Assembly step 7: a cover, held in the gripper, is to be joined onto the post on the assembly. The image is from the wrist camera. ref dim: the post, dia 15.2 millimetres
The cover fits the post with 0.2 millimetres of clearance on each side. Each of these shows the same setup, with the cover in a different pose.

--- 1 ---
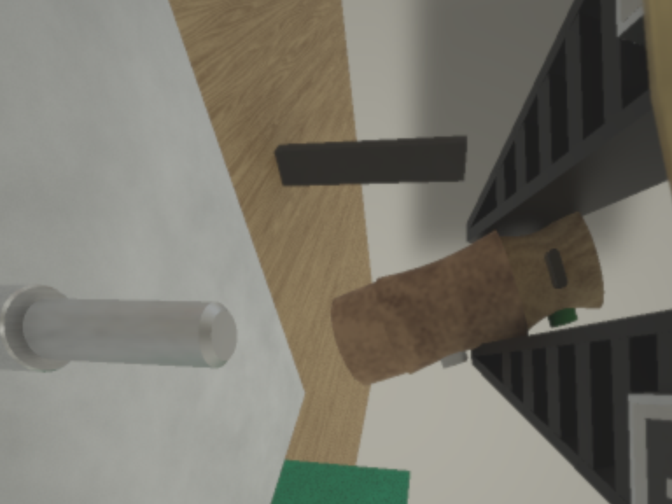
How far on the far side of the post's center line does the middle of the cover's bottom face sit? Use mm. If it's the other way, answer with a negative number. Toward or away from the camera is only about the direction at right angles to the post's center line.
4.1
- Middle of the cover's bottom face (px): [352, 341]
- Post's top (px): [225, 335]
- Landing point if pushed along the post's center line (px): [233, 337]

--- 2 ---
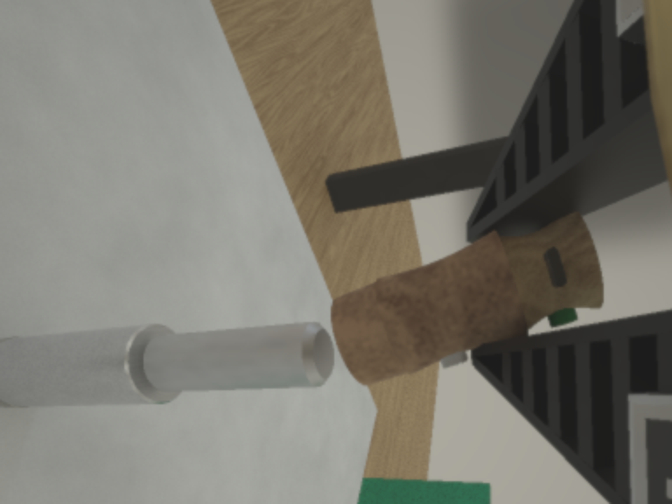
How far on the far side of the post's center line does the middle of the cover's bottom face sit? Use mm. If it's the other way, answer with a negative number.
1.1
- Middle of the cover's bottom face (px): [352, 342]
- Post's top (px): [324, 354]
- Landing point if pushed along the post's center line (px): [325, 344]

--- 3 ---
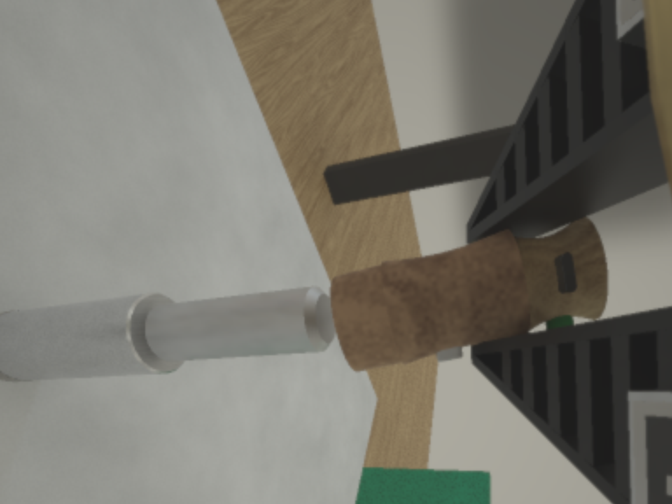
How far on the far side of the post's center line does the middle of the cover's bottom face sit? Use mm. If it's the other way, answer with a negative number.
-3.5
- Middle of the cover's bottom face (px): [346, 325]
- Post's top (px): [326, 318]
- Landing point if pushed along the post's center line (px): [320, 327]

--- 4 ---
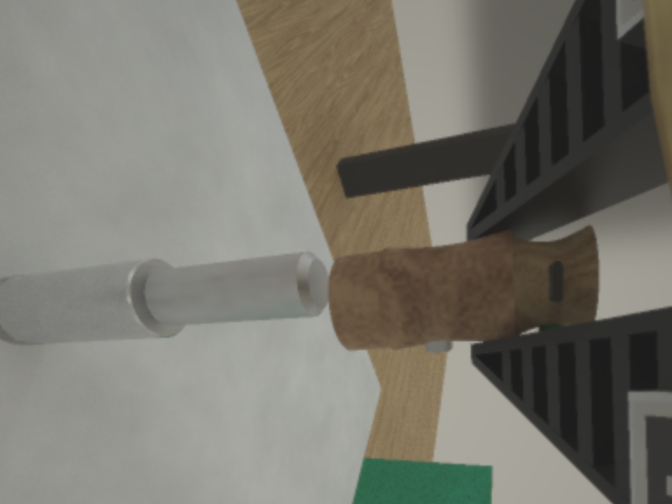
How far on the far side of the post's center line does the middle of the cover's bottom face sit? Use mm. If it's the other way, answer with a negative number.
-2.2
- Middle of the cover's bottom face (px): [346, 304]
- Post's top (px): [319, 284]
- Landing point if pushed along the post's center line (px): [317, 306]

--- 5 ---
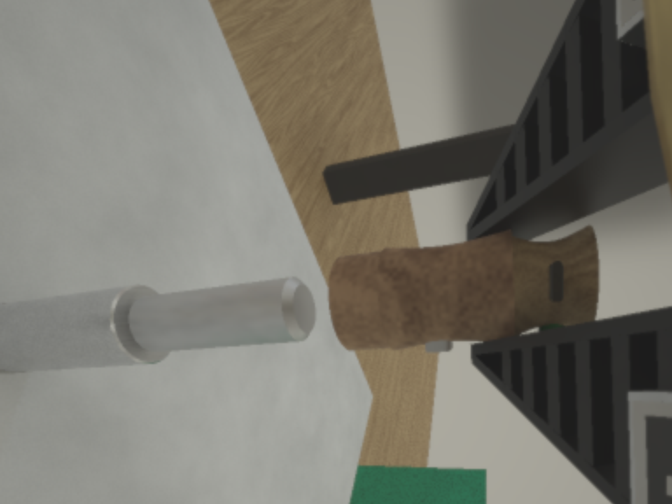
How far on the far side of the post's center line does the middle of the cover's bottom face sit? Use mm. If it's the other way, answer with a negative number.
0.0
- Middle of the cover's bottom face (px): [346, 304]
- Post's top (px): [305, 308]
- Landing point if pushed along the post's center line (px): [305, 308]

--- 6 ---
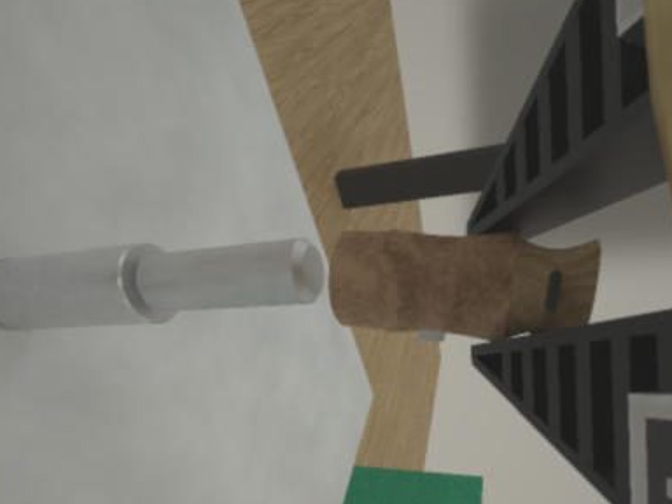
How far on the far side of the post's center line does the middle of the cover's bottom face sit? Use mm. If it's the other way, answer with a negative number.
-0.8
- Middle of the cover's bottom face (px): [347, 279]
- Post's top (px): [314, 270]
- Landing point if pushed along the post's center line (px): [314, 282]

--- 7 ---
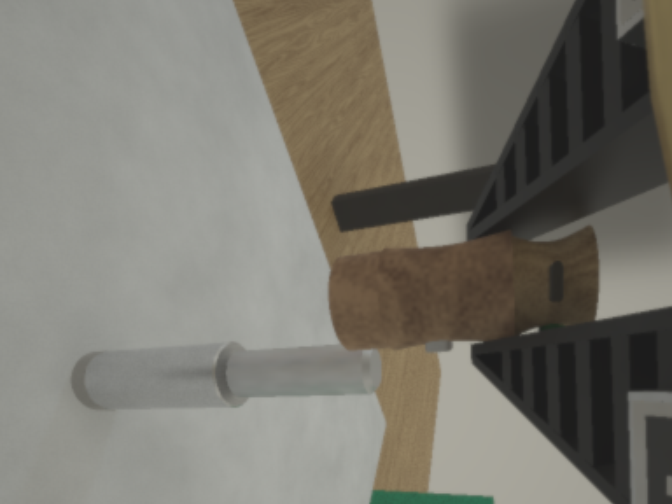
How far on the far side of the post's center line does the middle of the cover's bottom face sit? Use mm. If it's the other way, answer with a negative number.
-24.1
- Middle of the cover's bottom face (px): [346, 304]
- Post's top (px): [376, 368]
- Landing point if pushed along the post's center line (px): [340, 305]

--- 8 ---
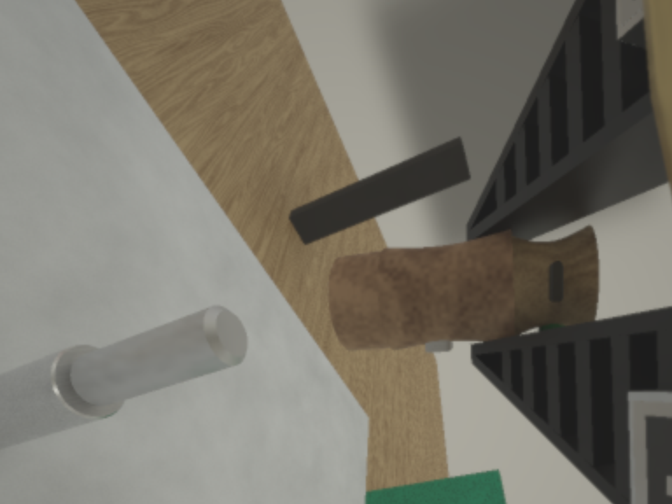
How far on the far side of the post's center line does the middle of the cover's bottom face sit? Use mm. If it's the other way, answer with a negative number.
3.2
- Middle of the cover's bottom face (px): [346, 304]
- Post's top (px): [232, 333]
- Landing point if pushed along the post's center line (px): [243, 339]
